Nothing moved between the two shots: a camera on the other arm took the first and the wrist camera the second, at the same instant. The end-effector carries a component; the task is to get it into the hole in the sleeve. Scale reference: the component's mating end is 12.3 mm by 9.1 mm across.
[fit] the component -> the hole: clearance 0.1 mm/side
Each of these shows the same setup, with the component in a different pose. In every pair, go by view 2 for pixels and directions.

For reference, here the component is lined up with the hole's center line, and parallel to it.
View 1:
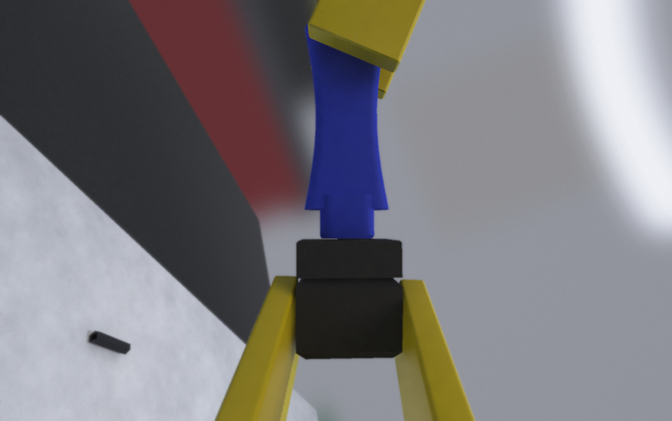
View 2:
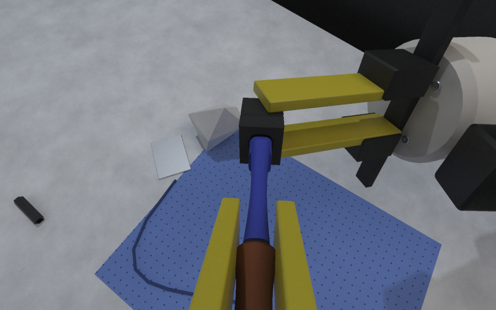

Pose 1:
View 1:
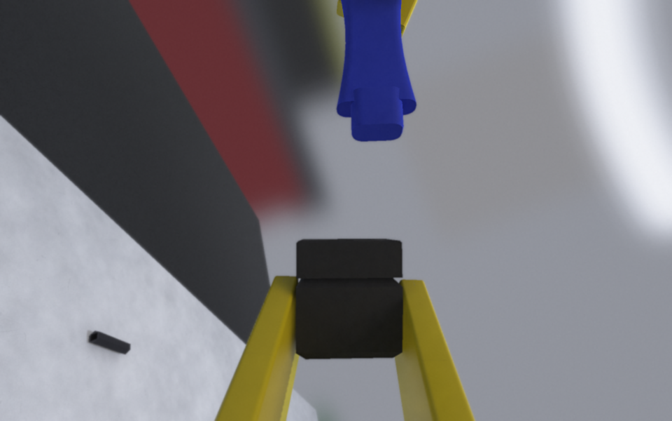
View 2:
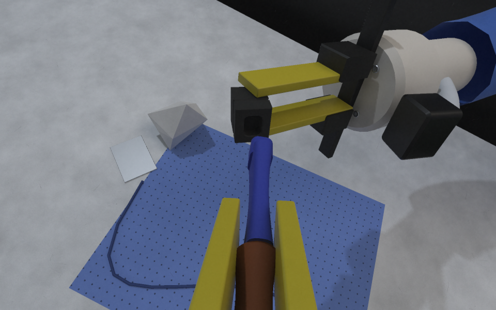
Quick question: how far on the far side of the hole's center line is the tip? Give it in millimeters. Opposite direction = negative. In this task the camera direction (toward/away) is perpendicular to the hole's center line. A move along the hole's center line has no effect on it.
-7.5

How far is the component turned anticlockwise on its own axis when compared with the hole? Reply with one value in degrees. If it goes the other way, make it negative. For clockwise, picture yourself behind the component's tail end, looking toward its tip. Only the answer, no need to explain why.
-5.9

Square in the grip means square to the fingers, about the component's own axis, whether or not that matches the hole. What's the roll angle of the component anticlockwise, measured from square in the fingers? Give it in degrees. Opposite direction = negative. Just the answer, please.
-8.4
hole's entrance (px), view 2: (253, 126)

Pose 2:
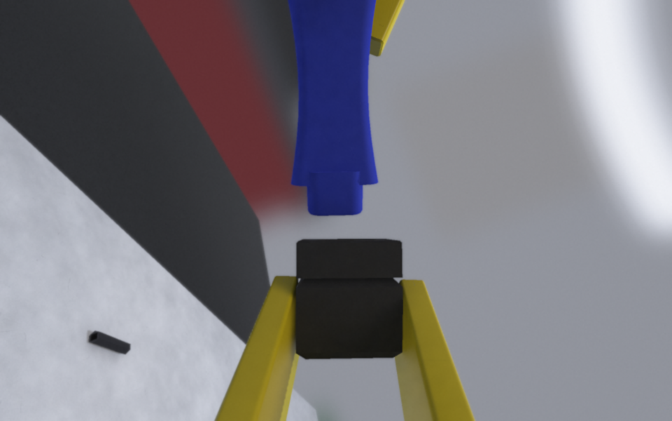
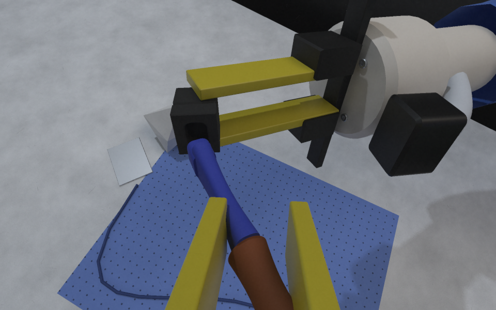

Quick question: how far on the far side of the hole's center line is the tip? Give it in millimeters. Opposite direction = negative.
2.5

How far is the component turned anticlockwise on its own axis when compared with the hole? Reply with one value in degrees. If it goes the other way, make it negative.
-0.5

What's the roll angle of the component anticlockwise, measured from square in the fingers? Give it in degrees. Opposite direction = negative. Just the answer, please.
-0.4
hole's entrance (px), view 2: (196, 135)

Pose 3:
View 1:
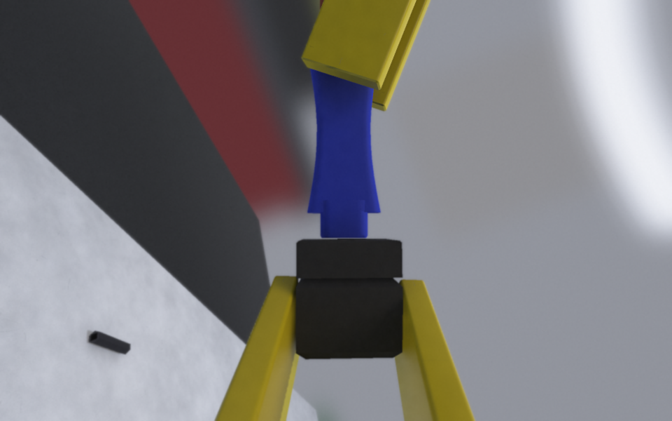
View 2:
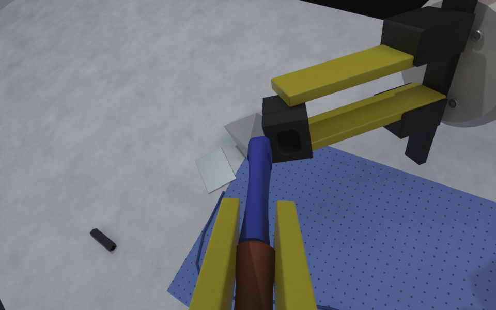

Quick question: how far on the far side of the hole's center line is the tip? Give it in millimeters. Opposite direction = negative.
2.0

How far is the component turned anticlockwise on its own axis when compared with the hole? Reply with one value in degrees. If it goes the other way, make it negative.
-3.1

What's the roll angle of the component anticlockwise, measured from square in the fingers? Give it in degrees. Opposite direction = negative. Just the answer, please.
11.4
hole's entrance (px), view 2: (288, 142)

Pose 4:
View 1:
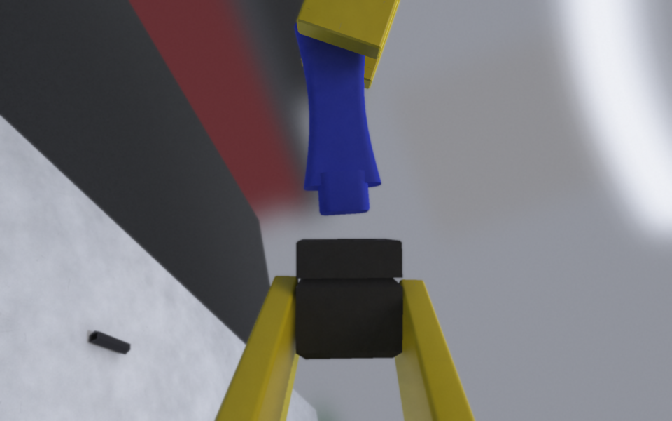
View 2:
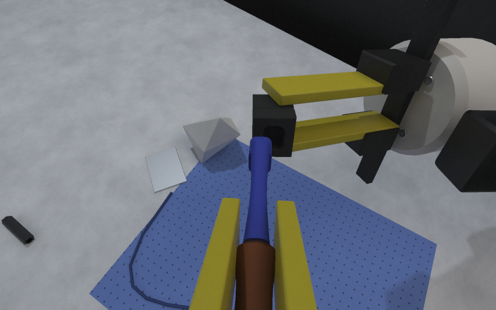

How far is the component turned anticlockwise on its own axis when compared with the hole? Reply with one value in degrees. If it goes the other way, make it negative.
0.0

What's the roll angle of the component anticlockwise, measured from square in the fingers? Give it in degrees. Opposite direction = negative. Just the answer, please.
0.0
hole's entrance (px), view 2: (273, 138)
